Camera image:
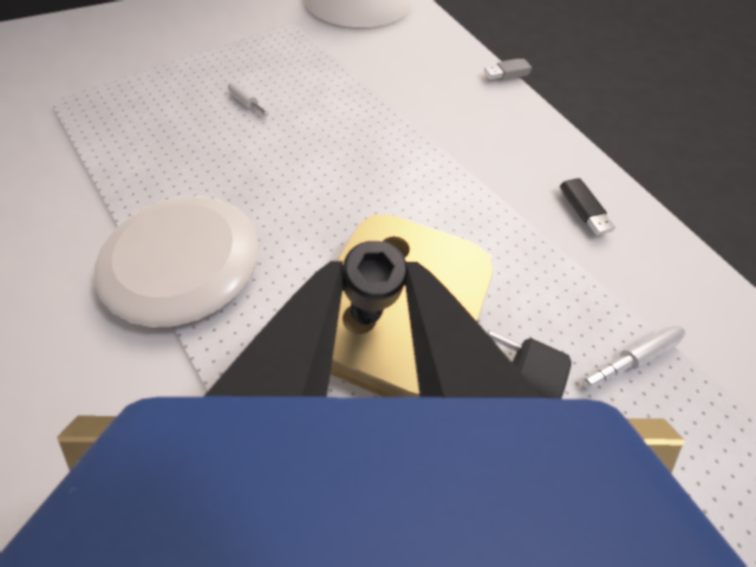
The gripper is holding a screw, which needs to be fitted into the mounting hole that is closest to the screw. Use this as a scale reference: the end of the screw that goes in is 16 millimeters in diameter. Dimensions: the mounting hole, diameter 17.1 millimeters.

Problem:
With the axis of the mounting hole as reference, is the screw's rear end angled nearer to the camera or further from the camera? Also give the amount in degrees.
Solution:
Nearer, 7°
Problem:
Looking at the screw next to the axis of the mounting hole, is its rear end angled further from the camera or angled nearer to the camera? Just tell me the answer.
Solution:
Nearer
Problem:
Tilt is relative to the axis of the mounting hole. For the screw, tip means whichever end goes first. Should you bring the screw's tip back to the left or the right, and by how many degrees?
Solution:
The right, 4°
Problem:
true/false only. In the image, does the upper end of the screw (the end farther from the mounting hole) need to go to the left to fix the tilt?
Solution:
true
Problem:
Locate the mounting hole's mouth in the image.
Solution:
[359, 318]
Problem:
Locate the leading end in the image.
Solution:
[366, 309]
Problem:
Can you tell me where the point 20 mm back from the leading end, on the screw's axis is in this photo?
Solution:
[370, 293]
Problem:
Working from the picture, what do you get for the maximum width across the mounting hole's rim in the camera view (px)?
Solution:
35 px
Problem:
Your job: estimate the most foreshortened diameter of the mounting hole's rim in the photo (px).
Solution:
31 px
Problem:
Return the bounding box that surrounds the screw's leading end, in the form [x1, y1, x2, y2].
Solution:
[351, 295, 381, 324]
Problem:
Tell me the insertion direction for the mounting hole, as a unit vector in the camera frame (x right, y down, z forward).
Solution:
[-0.04, 0.52, 0.85]
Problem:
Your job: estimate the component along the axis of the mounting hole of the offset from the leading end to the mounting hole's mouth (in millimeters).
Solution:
8.6 mm
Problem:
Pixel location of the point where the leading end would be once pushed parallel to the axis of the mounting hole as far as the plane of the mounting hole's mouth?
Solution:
[366, 318]
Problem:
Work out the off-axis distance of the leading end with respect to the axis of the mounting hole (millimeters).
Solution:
3.2 mm
